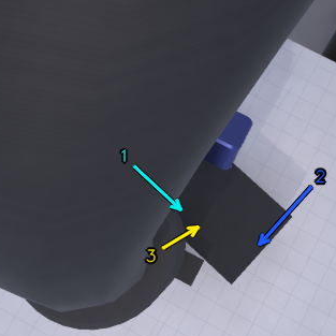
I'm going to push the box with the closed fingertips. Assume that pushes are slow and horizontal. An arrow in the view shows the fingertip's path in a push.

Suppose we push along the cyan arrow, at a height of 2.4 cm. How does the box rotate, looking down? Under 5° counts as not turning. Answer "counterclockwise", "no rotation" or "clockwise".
counterclockwise
